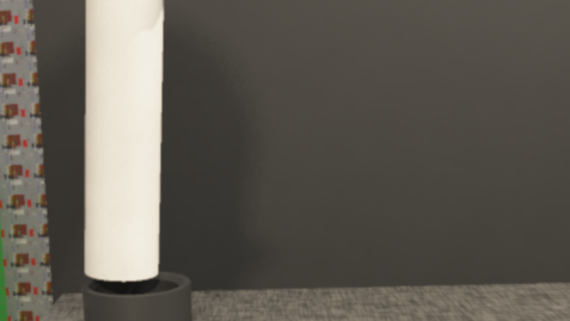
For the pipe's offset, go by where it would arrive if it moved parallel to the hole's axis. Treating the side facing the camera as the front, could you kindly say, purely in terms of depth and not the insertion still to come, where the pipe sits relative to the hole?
Behind it
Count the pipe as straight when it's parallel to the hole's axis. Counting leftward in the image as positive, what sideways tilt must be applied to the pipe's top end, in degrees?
4°
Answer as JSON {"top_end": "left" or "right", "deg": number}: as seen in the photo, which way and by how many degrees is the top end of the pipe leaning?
{"top_end": "right", "deg": 4}
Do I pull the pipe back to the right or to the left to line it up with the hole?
right
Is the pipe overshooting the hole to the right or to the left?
left
